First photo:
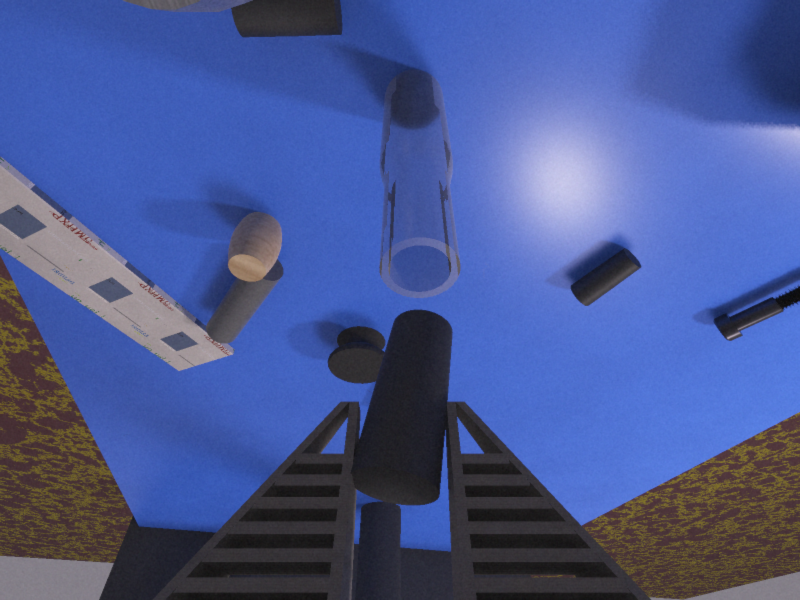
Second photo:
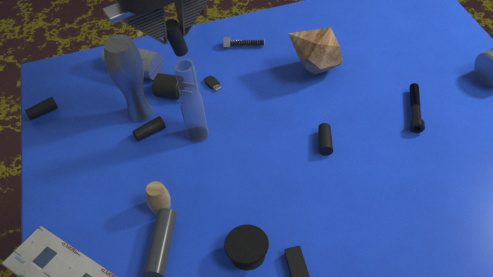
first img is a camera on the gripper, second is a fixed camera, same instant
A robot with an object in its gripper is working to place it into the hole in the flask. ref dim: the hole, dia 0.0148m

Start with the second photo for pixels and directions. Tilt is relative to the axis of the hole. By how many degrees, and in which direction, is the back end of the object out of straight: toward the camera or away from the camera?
3°, toward the camera

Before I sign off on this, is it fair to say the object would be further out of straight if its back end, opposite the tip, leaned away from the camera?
No

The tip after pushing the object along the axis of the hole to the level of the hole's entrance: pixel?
(184, 66)

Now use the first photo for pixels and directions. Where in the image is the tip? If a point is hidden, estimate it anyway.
(422, 330)

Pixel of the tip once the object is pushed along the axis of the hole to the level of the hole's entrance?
(420, 273)

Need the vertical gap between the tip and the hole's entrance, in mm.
18

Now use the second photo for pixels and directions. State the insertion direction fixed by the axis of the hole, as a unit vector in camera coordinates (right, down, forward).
[0.07, 0.66, 0.75]

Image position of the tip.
(181, 51)

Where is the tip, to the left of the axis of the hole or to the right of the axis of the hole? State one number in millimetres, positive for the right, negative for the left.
1

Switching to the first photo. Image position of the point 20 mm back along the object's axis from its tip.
(407, 415)

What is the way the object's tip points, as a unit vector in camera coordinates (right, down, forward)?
[0.17, -0.71, 0.68]

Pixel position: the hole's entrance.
(419, 269)

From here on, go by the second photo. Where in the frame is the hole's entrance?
(183, 65)

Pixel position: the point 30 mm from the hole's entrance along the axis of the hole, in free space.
(178, 40)

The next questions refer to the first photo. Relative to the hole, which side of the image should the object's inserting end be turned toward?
Left

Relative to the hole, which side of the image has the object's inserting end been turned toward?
Right
